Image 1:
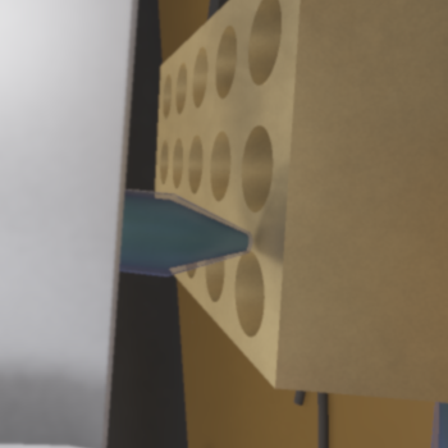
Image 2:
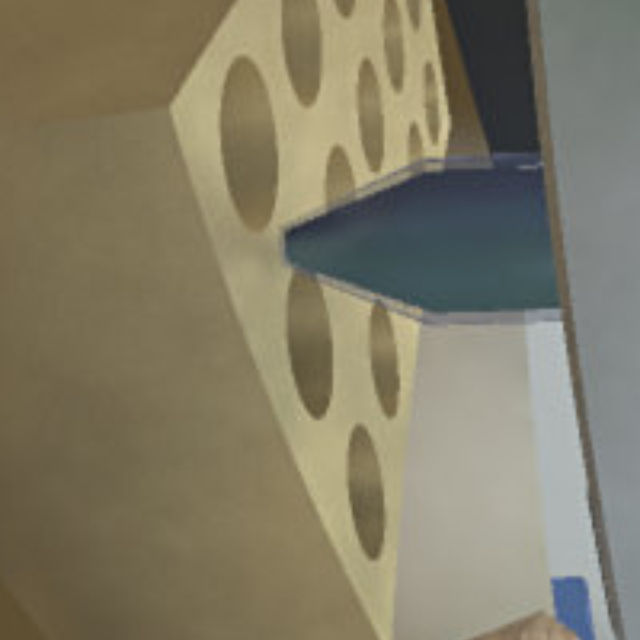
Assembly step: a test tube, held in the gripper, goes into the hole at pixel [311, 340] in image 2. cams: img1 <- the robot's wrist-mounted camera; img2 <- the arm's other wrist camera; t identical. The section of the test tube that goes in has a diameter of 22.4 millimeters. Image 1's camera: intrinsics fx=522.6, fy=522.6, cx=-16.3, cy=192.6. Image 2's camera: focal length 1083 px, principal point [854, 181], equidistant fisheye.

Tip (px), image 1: [248, 242]
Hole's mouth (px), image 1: [256, 169]
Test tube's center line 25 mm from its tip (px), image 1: [151, 232]
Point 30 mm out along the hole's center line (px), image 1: [140, 166]
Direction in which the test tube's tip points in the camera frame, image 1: [0.99, 0.09, -0.14]
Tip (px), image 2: [284, 246]
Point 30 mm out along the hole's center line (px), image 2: [506, 323]
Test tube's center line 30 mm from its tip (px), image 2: [498, 239]
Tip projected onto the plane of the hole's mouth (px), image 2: [272, 247]
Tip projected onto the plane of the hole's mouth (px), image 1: [255, 242]

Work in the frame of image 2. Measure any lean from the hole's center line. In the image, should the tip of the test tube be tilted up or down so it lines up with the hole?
down

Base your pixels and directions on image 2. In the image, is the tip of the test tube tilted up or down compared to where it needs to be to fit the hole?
up

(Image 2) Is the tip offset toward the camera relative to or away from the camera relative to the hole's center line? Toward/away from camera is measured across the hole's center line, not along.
Toward

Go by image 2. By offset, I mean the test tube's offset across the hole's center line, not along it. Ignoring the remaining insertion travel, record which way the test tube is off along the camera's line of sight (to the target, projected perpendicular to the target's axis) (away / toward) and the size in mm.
Toward, 14.3 mm

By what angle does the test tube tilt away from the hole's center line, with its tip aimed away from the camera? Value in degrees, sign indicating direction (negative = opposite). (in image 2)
-1

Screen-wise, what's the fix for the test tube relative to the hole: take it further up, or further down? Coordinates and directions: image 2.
Take it further down on the screen.

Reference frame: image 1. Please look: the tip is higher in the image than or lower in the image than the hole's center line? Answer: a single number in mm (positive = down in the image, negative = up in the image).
19.6

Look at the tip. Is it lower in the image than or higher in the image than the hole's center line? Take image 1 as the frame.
Lower
